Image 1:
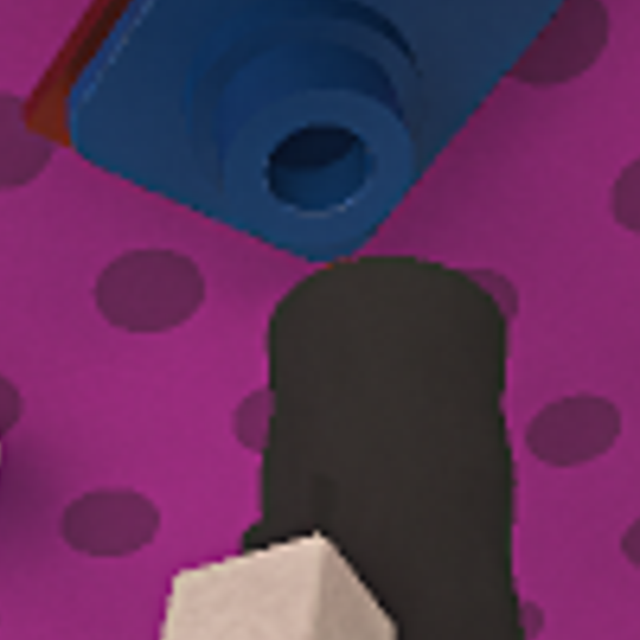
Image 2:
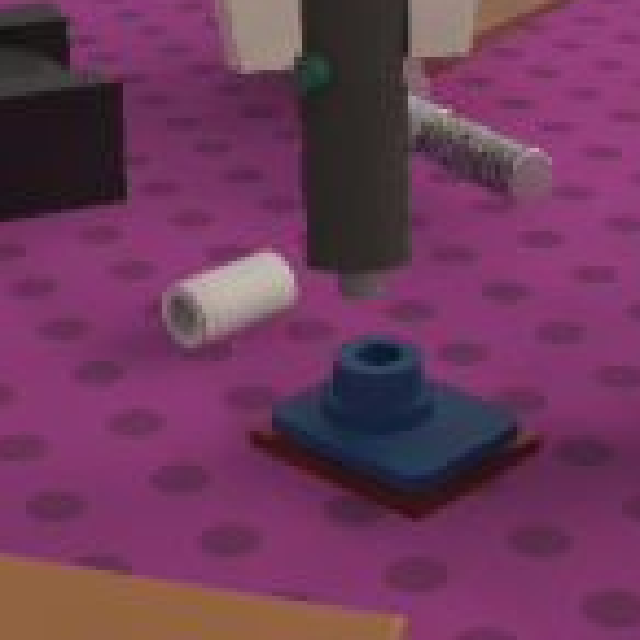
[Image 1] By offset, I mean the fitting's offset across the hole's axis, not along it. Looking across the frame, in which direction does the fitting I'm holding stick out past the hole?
To the right.
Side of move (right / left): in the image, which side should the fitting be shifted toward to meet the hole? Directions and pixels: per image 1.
Left
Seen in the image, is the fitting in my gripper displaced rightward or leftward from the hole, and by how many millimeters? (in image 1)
Rightward, 2.6 mm
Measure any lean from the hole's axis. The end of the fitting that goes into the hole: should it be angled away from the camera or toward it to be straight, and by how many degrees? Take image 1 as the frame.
Away from the camera, 2°
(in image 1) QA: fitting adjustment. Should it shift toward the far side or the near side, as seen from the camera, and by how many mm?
Near side, 2.9 mm
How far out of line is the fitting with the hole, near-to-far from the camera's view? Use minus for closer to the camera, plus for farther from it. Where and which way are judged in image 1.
+2.9 mm
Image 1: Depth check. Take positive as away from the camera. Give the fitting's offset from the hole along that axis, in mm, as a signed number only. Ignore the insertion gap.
+2.9
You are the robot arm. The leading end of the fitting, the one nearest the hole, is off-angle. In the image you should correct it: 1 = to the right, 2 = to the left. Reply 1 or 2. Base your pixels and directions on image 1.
2
